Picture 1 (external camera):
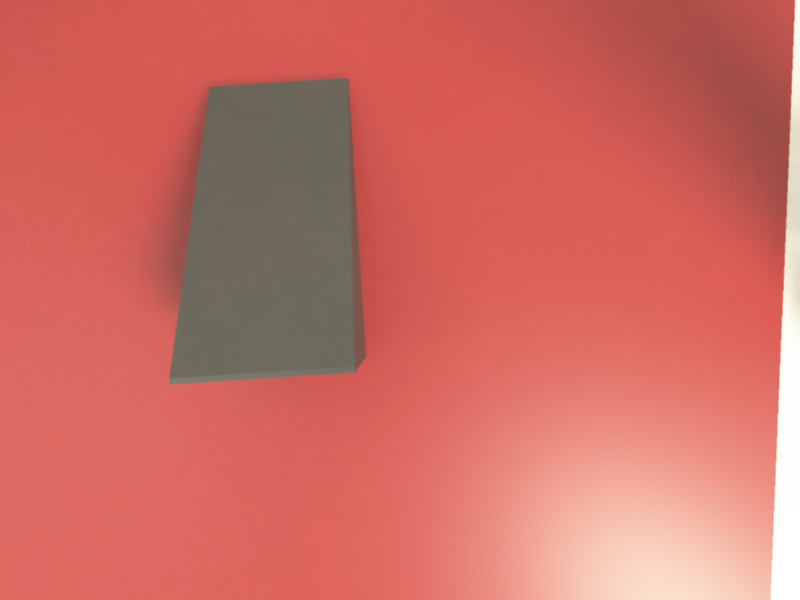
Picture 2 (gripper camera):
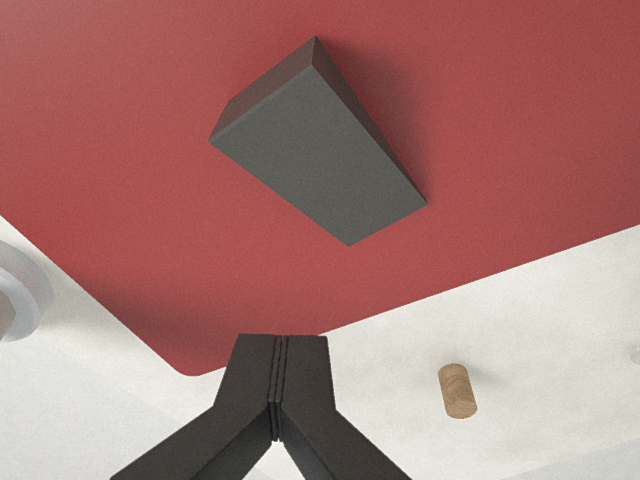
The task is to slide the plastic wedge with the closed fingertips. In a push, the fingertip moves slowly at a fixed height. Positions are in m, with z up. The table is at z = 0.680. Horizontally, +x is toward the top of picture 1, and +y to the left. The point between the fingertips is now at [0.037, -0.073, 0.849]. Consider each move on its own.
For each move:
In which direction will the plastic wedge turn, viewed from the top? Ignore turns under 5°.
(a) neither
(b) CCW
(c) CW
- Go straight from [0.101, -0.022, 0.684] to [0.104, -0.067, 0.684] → c
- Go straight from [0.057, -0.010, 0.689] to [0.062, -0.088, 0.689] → c
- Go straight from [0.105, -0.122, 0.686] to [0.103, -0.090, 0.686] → b
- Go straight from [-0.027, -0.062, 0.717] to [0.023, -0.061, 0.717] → c
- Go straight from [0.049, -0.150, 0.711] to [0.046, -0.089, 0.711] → c
